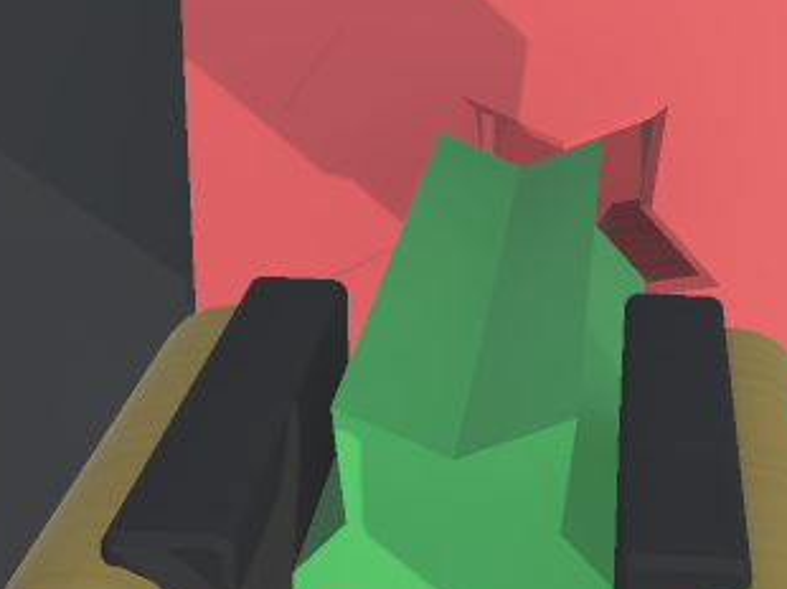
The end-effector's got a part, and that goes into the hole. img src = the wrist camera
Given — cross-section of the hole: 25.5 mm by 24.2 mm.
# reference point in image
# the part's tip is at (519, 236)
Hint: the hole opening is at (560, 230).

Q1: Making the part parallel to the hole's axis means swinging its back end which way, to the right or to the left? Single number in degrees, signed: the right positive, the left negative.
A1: 0
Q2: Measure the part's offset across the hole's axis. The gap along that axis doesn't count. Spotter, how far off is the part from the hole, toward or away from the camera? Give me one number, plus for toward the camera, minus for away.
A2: +2 mm
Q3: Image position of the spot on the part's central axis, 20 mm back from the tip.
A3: (495, 349)
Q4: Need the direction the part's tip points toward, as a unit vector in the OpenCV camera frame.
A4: [0.02, -0.29, 0.96]
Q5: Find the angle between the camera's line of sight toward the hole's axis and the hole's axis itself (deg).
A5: 24°
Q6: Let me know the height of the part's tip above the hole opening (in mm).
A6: 6 mm
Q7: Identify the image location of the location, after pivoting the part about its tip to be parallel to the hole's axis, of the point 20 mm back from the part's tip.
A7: (496, 349)
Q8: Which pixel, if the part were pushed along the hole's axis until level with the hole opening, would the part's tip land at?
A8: (524, 208)
